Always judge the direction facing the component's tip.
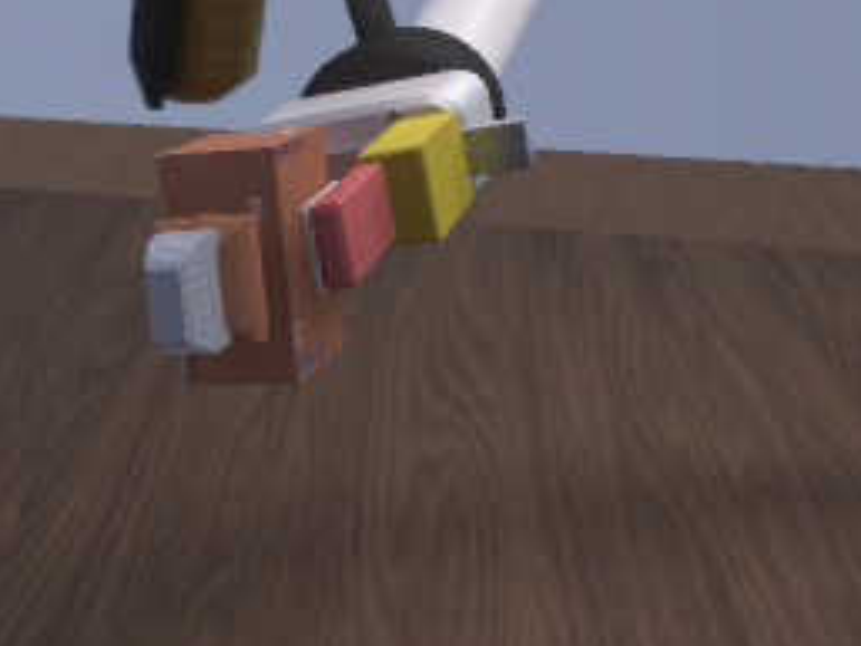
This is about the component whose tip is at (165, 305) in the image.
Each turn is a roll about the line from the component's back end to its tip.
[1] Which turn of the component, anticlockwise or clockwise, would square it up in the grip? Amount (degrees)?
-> Anticlockwise, 5°
